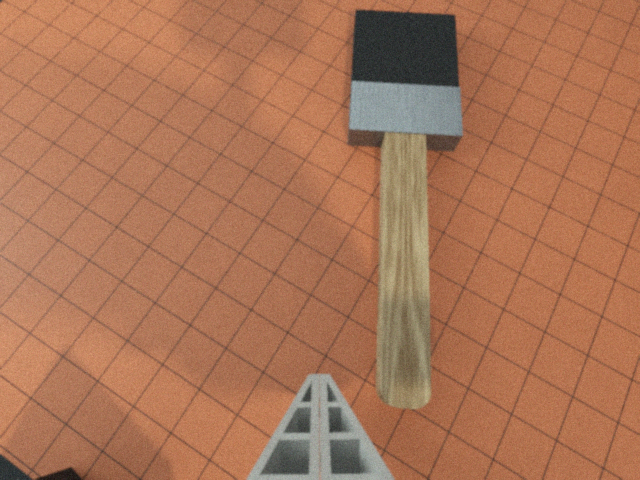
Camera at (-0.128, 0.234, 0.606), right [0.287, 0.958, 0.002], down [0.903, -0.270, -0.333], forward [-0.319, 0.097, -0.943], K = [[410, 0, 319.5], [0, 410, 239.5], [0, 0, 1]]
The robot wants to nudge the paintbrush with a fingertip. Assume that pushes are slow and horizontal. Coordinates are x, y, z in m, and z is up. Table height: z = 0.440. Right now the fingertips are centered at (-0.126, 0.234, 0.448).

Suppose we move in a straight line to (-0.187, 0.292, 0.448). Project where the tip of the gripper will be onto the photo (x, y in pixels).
(409, 202)

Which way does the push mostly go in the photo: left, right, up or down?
up

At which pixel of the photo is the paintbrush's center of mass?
(402, 141)

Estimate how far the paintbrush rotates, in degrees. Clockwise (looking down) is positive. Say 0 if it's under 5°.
-12
